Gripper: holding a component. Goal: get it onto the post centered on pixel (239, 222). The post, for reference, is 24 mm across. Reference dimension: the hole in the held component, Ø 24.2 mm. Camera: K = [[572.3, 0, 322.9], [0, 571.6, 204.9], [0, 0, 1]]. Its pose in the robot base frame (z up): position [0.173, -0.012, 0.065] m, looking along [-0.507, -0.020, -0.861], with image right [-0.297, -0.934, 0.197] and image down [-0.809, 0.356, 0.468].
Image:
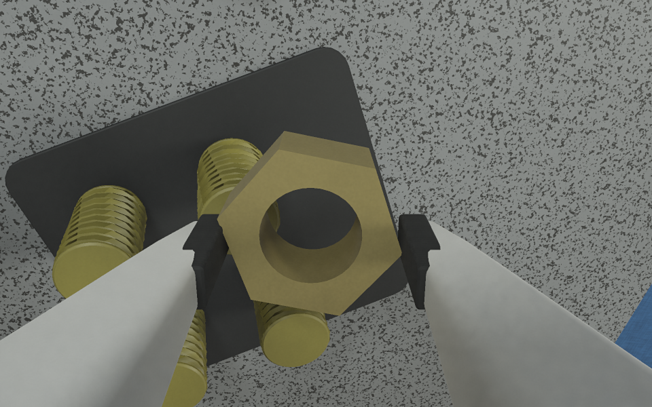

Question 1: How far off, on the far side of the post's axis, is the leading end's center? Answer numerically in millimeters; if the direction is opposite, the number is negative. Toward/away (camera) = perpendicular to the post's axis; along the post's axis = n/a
-6
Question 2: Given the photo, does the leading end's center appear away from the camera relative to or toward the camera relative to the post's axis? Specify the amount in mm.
6 mm toward
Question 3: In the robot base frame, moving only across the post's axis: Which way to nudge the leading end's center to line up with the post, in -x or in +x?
-x
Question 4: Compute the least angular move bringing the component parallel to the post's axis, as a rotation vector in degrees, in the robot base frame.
[8, -12, 0]
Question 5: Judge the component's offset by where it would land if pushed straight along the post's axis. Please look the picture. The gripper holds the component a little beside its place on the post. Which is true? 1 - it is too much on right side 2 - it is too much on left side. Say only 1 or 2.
1
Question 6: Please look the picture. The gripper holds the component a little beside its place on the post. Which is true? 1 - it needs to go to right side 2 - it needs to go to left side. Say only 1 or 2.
2
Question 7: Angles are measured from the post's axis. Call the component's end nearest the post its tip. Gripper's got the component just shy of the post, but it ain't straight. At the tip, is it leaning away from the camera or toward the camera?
Away
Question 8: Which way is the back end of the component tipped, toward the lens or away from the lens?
Toward the lens
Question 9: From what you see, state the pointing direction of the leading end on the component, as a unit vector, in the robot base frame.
[-0.21, -0.14, -0.97]
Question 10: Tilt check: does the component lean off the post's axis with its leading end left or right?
right
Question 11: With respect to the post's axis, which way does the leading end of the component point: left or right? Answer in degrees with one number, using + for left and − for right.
-9.4
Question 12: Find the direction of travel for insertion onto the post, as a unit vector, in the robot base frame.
[0.00, 0.00, -1.00]
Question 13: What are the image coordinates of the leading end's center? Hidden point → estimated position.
[312, 208]
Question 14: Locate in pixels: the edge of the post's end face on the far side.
[248, 253]
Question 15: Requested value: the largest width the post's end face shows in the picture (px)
76
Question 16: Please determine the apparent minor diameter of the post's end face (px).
65
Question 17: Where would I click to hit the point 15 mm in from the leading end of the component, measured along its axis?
[311, 228]
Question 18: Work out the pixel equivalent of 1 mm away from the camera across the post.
3.0
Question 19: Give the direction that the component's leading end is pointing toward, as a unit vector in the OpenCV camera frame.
[0.00, -0.33, 0.94]
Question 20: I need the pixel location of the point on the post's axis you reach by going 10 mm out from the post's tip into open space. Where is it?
[242, 240]
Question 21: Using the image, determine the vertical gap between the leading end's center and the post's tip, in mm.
12
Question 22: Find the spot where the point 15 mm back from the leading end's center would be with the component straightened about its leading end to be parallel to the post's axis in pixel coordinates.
[323, 236]
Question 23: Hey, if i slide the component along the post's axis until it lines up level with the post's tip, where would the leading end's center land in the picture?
[304, 188]
